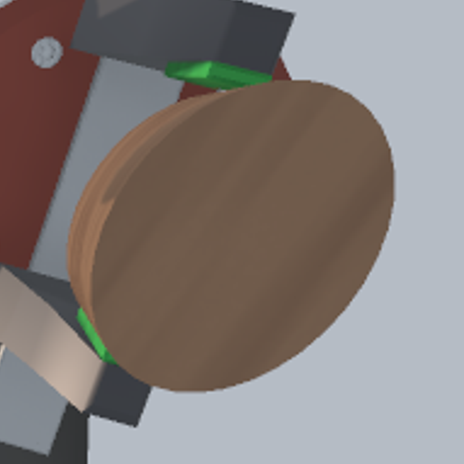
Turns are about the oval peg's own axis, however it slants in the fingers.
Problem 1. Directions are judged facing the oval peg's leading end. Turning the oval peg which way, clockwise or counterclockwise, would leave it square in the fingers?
counterclockwise
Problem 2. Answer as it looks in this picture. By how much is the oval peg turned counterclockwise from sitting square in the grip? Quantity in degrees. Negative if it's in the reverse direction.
-17
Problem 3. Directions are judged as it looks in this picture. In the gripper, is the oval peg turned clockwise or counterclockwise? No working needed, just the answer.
clockwise
